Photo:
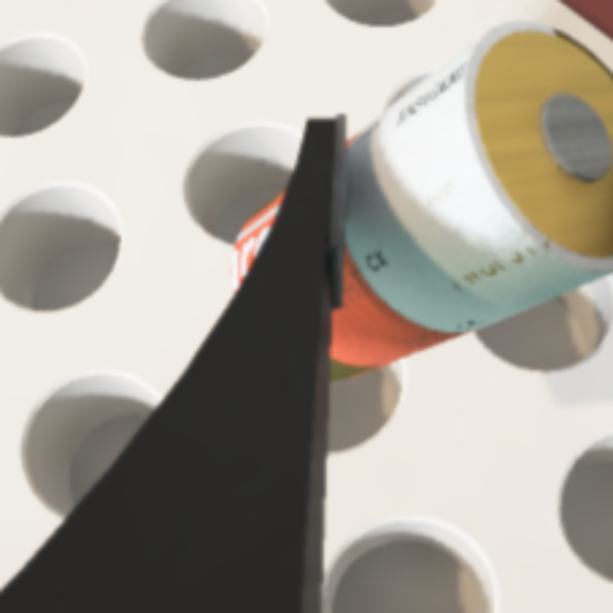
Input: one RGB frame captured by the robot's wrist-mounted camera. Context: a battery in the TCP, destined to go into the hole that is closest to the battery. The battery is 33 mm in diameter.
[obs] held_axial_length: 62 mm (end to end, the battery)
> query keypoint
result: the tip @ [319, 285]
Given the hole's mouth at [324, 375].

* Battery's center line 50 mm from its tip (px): [513, 174]
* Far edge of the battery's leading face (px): [313, 196]
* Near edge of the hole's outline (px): [336, 450]
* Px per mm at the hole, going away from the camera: 4.2
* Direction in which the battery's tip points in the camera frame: [-0.54, 0.41, 0.73]
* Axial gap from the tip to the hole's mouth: 52.5 mm
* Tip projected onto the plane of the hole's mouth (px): [333, 381]
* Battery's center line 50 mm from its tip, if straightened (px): [296, 117]
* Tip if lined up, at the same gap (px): [307, 278]

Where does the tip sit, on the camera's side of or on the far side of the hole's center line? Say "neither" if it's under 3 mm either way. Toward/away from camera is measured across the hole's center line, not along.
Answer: neither

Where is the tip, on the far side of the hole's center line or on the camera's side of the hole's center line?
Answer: Camera's side

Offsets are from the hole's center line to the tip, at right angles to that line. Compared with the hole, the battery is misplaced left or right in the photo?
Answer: Right

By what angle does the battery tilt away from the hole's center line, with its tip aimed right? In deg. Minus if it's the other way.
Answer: -31

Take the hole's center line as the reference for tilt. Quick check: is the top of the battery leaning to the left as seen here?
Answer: No.

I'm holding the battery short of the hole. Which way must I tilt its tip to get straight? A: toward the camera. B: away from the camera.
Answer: A
